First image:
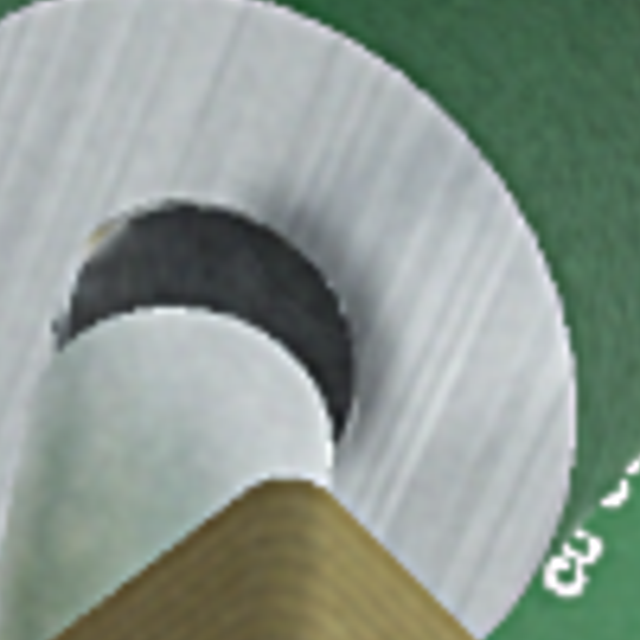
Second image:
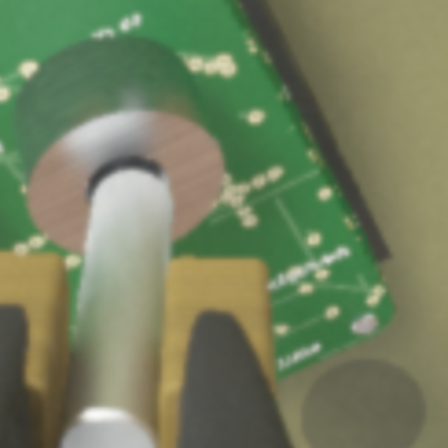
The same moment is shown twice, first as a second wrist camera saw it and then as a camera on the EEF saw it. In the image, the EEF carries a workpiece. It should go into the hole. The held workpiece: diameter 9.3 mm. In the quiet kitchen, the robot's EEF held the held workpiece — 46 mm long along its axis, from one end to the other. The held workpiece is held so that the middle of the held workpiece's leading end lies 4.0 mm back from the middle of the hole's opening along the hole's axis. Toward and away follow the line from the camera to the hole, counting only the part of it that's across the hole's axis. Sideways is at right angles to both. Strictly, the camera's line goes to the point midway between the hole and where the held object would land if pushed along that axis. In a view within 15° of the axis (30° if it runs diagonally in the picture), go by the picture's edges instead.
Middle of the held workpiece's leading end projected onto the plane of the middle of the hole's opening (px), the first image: [230, 388]
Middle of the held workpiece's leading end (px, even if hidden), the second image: [132, 204]
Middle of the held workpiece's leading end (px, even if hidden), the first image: [176, 439]
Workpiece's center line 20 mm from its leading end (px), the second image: [123, 297]
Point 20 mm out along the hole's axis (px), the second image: [160, 313]
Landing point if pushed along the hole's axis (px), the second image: [126, 180]
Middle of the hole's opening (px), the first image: [205, 357]
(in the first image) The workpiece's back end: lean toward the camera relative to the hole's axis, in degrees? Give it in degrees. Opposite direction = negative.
12
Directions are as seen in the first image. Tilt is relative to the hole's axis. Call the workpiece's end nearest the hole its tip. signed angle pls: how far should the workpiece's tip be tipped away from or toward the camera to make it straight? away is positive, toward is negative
-12°
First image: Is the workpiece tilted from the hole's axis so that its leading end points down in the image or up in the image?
Up
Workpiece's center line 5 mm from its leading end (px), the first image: [167, 521]
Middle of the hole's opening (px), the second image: [126, 187]
